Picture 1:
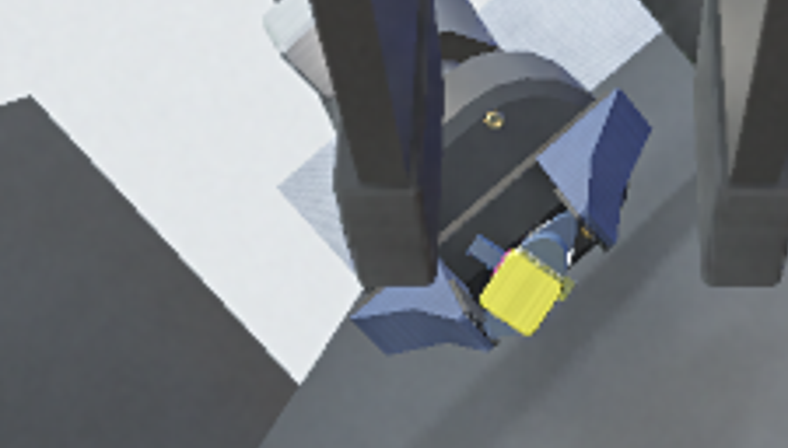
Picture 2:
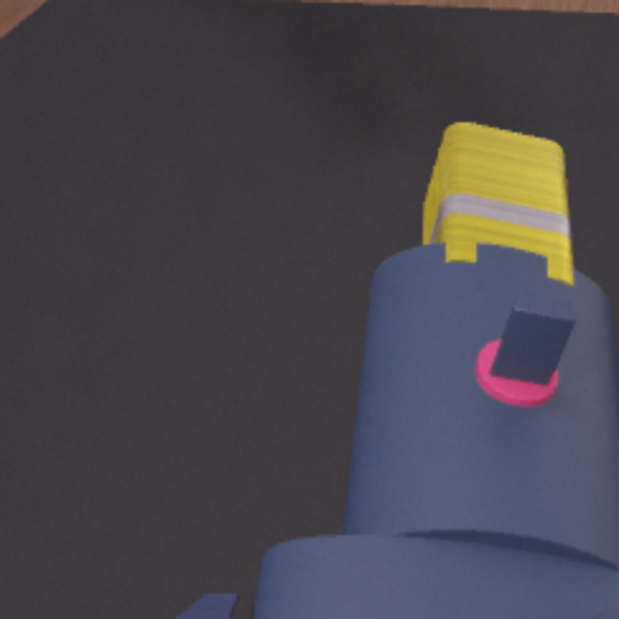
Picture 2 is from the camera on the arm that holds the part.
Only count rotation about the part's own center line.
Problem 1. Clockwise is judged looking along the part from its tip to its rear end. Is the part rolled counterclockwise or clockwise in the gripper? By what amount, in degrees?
Counterclockwise, 15 degrees
